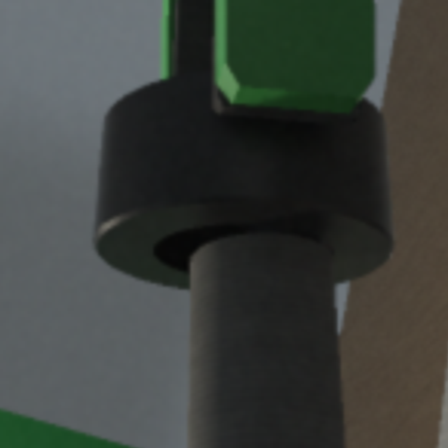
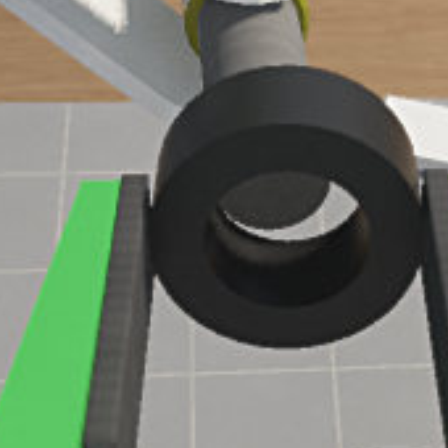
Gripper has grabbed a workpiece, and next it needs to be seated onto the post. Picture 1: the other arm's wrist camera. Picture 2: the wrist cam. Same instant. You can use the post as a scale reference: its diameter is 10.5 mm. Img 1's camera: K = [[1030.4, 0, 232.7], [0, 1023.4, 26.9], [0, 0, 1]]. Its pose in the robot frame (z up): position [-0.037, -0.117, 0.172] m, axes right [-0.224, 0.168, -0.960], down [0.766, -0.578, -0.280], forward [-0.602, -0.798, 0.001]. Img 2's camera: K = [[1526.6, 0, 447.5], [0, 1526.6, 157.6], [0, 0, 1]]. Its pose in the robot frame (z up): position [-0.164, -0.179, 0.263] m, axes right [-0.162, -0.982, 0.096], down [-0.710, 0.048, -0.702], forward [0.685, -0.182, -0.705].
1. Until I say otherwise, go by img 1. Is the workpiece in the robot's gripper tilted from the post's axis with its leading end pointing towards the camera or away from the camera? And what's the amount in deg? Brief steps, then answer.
Leading end at [243, 253]
10 mm back along its center line: [244, 133]
If it were straight, that would be at [242, 138]
The difference has a component of 6.1 px towards the camera
At about 6.17 px/mm, that's 6.1 / 6.17 = 1.0 mm
Its rear end leans asin(1.0 / 10) = 6° that way, so its leading end points away from the camera
So: away, 6 deg
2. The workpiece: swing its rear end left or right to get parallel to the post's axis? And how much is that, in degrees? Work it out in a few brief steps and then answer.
Leading end at [243, 253]
10 mm back along its center line: [244, 133]
If it were straight, that would be at [242, 138]
The difference has a component of 2.5 px right
At about 12.41 px/mm, that's 2.5 / 12.41 = 0.2 mm
Its rear end leans asin(0.2 / 10) = 1° that way, so its leading end points left
So: left, 1 deg
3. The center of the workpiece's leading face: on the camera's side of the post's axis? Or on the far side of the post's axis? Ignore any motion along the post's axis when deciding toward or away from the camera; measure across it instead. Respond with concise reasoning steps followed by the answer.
Img 1: leading end at [243, 253], post at [262, 263]
Img 2: leading end at [288, 176], post at [272, 181]
Let g be the gap along the axis, d the offset away from img 1's camera, and s the offset to the right in img 1
s ≈ -1.4 mm
In img 1 it looks 0.7 mm out along the axis: 0.92 g - 0.39 d = 0.7
In img 2 it looks 1.5 mm across the axis (right is positive): 0.95 d - 0.31 s = 1.5
Solving: g = 1.2 mm, d = 1.1 mm
So: far side
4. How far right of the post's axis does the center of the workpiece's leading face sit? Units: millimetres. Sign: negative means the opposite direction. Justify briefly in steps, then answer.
Leading end at [243, 253], post at [262, 263]
Gap along the axis ≈ 1.2 mm
Pushed straight on, it lands at [243, 268]
Its miss has a component of 18.7 px left
Scale that way ≈ 13.49 px/mm
Offset = 18.7 / 13.49 = 1.4 mm
So: -1.4
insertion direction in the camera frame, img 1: [0.00, 0.81, -0.59]
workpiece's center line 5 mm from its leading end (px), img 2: [288, 208]
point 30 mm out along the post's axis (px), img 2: [307, 406]
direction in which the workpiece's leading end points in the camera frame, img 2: [-0.08, -0.53, 0.84]
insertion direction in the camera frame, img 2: [-0.18, -0.53, 0.83]
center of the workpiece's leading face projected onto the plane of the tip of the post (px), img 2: [287, 169]
